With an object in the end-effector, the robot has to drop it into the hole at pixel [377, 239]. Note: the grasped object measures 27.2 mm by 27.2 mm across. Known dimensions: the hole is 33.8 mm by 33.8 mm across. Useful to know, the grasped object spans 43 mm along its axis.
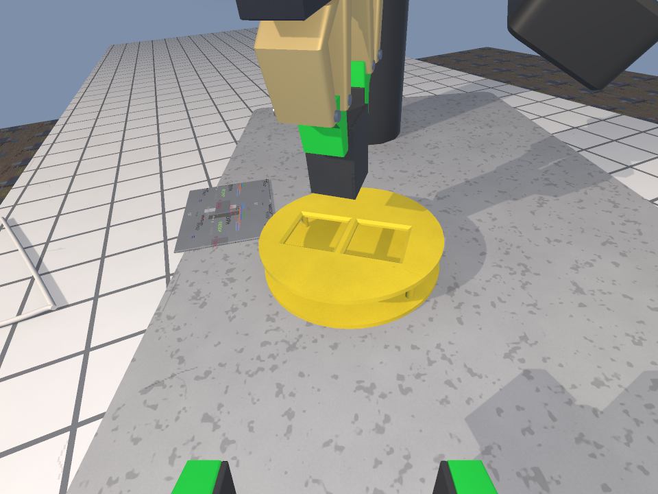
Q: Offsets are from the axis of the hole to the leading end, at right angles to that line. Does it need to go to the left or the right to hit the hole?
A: right
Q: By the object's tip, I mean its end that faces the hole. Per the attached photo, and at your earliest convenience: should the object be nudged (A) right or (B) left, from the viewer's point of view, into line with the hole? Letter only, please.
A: A
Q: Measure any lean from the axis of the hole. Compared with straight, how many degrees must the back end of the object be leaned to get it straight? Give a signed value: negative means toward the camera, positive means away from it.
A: +8°
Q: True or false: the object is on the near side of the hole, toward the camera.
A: False
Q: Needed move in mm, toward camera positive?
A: 15.5 mm
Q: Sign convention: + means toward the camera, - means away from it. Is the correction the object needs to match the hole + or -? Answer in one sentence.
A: The correction is +.
